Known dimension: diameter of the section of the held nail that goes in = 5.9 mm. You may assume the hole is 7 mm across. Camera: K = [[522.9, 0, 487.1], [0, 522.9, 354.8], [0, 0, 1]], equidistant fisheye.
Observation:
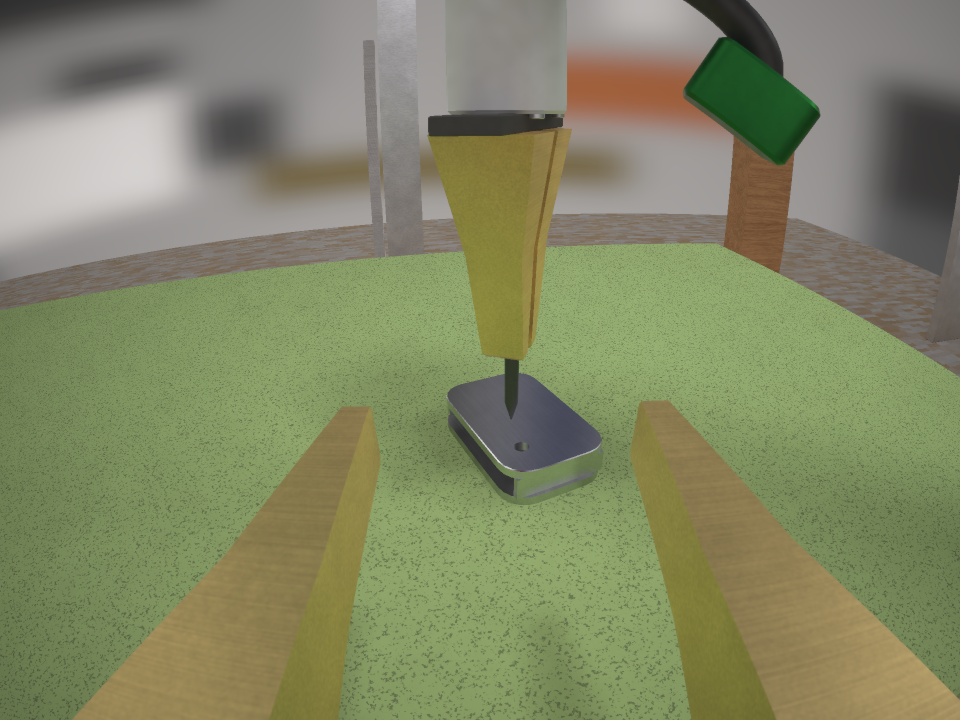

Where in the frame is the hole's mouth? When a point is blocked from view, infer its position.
(521, 446)

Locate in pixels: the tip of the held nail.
(511, 418)

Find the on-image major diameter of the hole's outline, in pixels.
16 px

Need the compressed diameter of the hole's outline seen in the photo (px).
9 px

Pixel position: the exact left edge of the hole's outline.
(513, 446)

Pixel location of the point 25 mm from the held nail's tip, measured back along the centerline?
(511, 367)

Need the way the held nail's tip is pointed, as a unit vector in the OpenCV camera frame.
[0.01, 0.89, 0.45]

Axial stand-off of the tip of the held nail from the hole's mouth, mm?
14 mm

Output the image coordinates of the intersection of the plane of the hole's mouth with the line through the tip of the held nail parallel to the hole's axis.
(510, 444)

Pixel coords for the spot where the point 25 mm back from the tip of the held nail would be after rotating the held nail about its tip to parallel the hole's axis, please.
(511, 367)

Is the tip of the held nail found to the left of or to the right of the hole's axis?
left

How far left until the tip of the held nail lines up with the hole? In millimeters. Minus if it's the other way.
-5

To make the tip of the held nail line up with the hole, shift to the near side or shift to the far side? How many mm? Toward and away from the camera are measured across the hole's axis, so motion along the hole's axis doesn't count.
near side, 1 mm

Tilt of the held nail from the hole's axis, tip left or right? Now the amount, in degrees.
0.0 degrees
